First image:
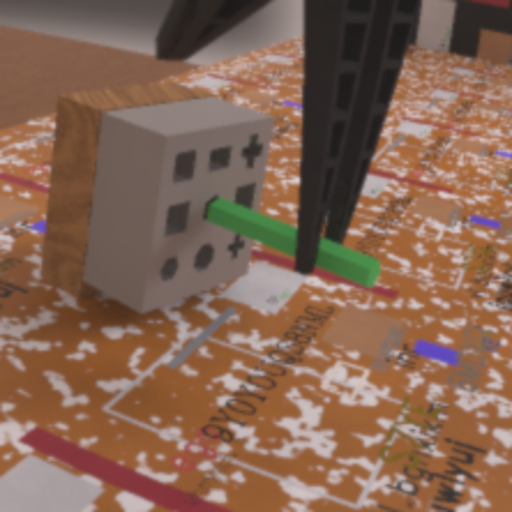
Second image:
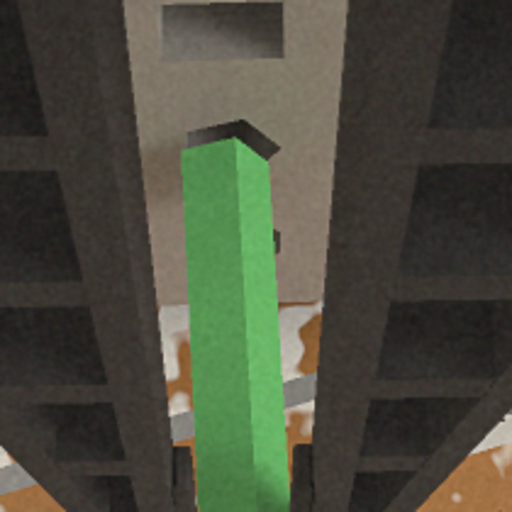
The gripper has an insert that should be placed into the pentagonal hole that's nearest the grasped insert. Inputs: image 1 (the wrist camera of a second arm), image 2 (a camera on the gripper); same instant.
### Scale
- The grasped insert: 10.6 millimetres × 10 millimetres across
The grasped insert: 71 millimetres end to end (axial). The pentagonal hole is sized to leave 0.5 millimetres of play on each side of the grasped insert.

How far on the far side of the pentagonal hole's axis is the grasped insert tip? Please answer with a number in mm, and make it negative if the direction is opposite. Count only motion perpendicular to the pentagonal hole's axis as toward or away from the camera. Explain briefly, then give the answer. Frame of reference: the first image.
The first image: tip at (215, 210), pentagonal hole at (212, 209)
The second image: tip at (220, 165), pentagonal hole at (228, 149)
Let g be the gap along the axis, d the offset away from the first image's camera, and s the offset downward in the first image
s ≈ 0.1 mm
In the first image it looks 1.2 mm out along the axis: 0.83 g + 0.56 d = 1.2
In the second image it looks -1.0 mm across the axis (right is positive): 0.92 d - 0.38 s = -1.0
Solving: g = 2.2 mm, d = -1.0 mm
Answer: -1.0
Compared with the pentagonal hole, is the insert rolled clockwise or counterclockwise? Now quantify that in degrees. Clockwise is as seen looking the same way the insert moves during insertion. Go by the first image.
Clockwise, 1°
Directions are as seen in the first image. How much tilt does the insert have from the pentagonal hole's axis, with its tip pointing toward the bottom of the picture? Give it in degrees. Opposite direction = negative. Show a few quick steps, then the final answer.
Tip at (215, 210)
50 mm back along its center line: (322, 254)
If it were straight, that would be at (320, 255)
The difference has a component of 2.1 px toward the top of the picture
At about 2.82 px/mm, that's 2.1 / 2.82 = 0.7 mm
Its rear end leans asin(0.7 / 50) = 1° that way, so its tip points toward the bottom of the picture
Answer: 1
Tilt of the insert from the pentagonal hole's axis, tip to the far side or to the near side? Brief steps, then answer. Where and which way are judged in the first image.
Tip at (215, 210)
50 mm back along its center line: (322, 254)
If it were straight, that would be at (320, 255)
The difference has a component of 2.2 px to the far side
At about 1.22 px/mm, that's 2.2 / 1.22 = 1.8 mm
Its rear end leans asin(1.8 / 50) = 2° that way, so its tip points to the near side
Answer: Near side
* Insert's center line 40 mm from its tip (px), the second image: (238, 487)
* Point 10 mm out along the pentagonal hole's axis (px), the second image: (229, 226)
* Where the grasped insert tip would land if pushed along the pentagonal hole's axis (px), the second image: (220, 148)
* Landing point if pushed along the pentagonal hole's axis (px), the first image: (210, 208)
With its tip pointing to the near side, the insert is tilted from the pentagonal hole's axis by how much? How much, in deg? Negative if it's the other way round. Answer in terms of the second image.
0
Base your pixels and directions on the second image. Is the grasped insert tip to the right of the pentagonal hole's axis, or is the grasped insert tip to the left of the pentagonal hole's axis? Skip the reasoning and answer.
Left
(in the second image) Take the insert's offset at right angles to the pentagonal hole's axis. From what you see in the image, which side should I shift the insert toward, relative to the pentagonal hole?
The right
